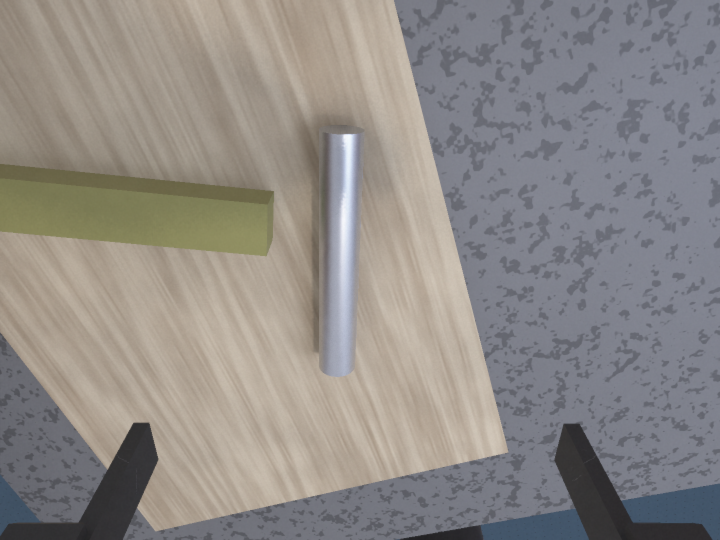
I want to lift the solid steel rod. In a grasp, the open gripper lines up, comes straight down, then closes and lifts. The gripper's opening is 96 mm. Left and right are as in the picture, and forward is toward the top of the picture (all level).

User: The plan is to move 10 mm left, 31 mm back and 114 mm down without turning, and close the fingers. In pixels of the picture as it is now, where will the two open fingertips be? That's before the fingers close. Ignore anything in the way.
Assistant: [233, 303] and [437, 303]

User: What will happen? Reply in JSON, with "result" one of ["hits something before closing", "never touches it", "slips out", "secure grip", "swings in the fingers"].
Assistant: {"result": "secure grip"}

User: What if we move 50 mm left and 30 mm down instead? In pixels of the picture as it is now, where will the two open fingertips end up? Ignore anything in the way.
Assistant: [19, 361] and [349, 361]

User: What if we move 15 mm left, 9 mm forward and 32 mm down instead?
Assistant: [135, 330] and [471, 331]

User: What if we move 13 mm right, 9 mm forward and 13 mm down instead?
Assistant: [217, 372] and [595, 373]
